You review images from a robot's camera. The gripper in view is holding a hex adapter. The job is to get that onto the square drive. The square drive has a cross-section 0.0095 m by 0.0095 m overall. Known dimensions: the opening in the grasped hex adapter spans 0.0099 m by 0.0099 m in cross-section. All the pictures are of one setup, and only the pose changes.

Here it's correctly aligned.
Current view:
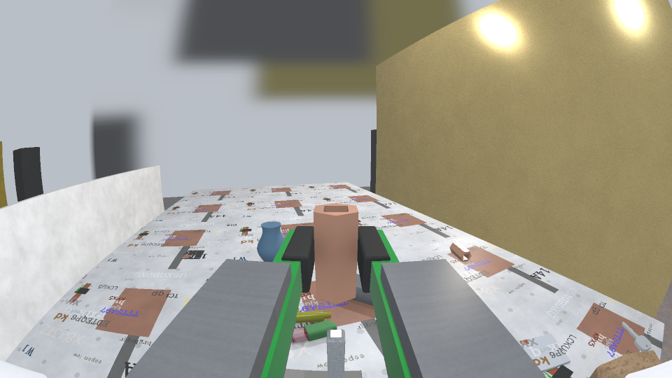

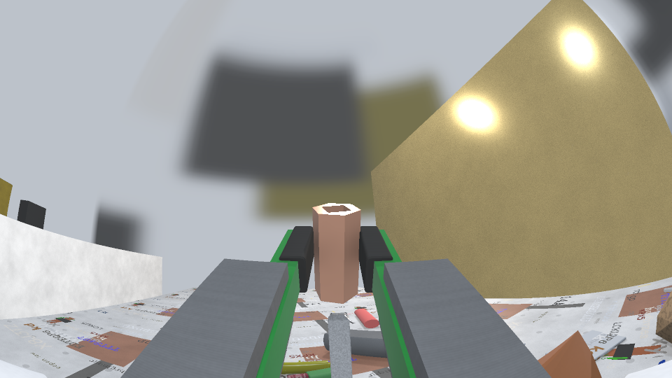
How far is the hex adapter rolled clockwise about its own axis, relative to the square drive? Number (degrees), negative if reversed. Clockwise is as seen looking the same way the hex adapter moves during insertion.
-18

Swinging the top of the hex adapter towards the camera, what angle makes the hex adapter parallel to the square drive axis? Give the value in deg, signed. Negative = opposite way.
-28

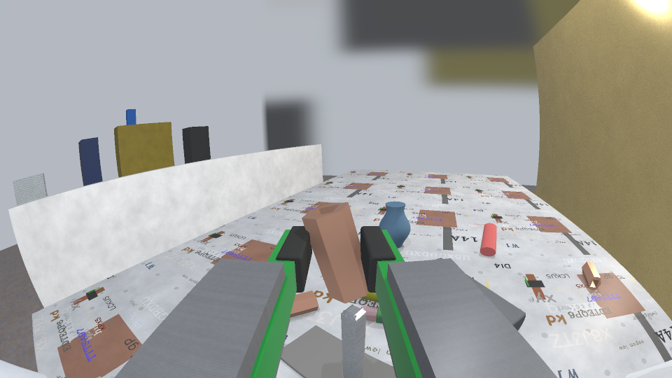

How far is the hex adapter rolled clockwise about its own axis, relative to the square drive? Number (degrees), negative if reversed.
-23

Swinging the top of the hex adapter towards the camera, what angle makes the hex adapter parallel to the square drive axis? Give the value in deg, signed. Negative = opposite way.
2

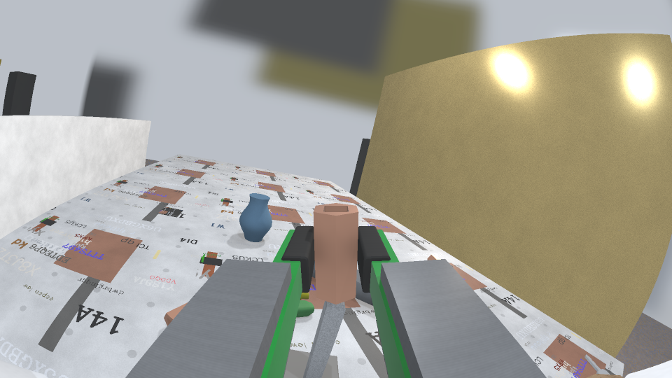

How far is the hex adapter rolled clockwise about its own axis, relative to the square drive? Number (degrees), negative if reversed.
3

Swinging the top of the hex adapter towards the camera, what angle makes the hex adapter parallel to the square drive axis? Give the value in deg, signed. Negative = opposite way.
-3

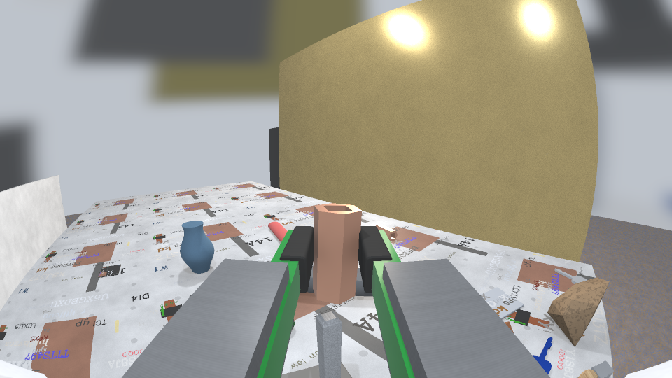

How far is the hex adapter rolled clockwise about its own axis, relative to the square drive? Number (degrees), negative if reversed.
10

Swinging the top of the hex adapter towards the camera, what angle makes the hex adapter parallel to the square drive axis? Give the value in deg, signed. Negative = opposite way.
2

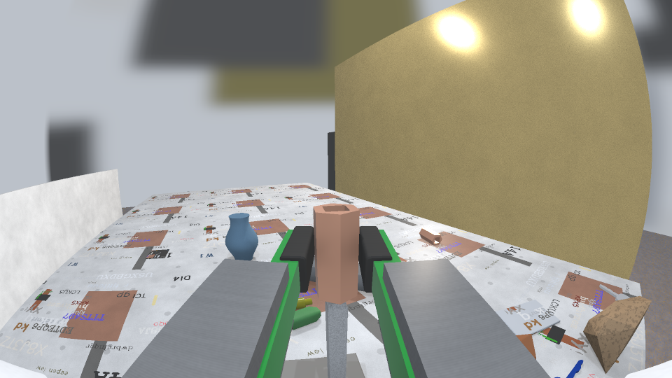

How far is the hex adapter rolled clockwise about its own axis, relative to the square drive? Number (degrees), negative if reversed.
0

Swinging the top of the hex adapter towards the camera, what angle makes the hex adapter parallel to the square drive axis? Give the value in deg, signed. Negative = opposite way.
0
